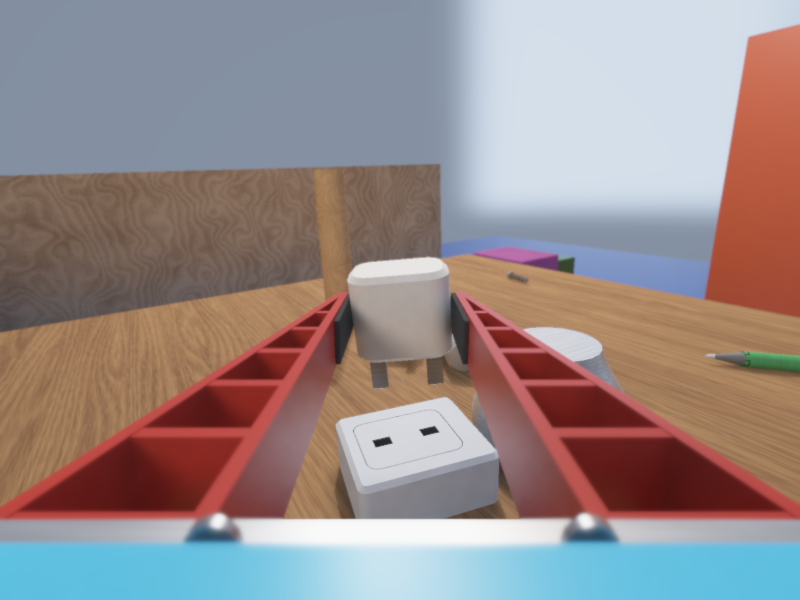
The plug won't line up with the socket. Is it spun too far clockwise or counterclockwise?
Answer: It's spun 19° too far clockwise.

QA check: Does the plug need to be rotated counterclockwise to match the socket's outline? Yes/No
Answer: Yes

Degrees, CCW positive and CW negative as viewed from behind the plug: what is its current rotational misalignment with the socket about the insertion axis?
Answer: -19°

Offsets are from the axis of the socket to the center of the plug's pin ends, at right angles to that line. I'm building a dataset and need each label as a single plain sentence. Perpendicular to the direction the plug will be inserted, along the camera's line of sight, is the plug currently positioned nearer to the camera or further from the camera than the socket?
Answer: It is positioned nearer to the camera.

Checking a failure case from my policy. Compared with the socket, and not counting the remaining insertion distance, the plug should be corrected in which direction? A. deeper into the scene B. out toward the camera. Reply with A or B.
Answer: A

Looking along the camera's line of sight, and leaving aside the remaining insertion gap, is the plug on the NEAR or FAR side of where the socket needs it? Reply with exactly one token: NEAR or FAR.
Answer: NEAR

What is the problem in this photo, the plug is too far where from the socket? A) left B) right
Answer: B

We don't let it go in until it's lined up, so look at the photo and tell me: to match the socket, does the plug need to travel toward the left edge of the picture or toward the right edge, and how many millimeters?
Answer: Toward the left edge, 1.8 mm

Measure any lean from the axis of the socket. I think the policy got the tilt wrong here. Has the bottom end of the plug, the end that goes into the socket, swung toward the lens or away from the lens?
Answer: away

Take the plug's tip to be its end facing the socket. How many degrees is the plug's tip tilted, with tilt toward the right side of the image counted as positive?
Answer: 3°

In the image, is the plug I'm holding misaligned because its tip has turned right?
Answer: Yes
